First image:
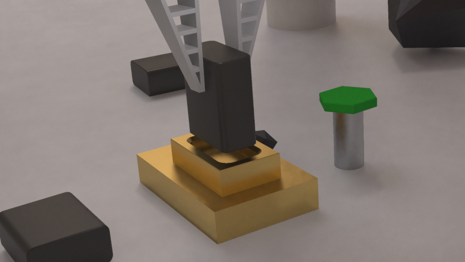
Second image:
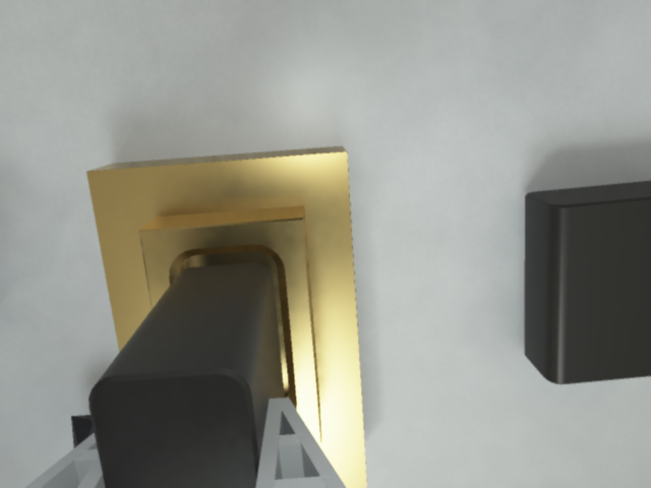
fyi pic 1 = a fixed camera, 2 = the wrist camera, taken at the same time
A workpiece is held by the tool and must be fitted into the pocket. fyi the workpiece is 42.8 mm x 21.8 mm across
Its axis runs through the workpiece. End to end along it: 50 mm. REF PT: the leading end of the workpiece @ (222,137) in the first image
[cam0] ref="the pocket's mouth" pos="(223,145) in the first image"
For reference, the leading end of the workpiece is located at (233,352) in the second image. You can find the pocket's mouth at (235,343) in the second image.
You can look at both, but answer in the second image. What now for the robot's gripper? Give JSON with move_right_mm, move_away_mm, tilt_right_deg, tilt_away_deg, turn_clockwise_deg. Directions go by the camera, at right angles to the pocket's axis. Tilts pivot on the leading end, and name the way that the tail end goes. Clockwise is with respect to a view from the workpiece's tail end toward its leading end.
{"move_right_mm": -0.1, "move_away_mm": -0.3, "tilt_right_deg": 0, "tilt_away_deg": 0, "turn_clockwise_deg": 0}
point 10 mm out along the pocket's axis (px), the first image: (221,128)
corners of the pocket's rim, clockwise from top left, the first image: (187,139), (221,129), (261,152), (225,162)
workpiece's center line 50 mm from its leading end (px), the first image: (214,51)
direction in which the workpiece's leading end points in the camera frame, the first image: [0.07, 0.93, 0.37]
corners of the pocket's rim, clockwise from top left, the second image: (174,258), (274,251), (290,420), (199,427)
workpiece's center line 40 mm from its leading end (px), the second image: (200,464)
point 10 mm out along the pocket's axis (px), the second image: (229,362)
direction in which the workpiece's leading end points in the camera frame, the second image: [-0.02, -0.25, 0.97]
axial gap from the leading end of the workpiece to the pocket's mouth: 0.44 cm
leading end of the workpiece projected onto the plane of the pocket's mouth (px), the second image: (235,344)
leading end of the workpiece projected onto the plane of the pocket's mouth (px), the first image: (222,145)

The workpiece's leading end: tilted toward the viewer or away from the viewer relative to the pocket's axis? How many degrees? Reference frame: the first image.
0°
